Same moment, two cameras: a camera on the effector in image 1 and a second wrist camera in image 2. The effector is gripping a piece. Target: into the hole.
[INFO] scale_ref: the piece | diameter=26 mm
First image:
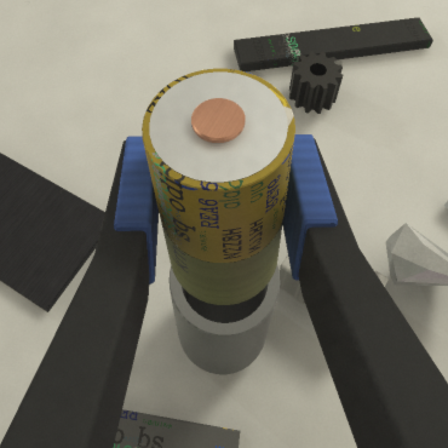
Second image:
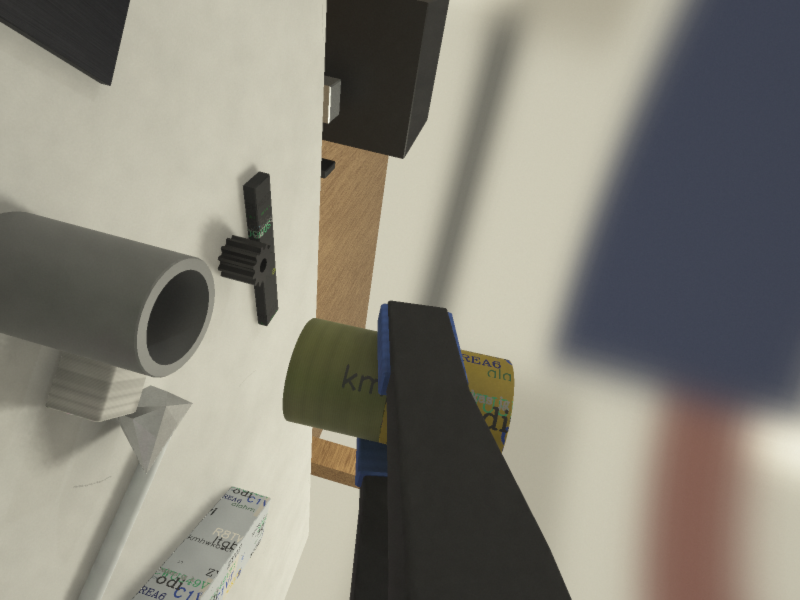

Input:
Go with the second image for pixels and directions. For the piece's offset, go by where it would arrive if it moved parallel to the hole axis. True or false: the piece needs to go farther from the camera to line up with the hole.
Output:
True
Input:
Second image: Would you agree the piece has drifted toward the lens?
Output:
Yes
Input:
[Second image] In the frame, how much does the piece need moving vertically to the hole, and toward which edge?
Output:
4.2 mm, toward the top edge
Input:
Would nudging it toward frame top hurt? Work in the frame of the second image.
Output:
No
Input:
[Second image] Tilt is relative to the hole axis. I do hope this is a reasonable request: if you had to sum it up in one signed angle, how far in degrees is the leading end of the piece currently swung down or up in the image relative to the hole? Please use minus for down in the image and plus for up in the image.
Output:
-2.9°
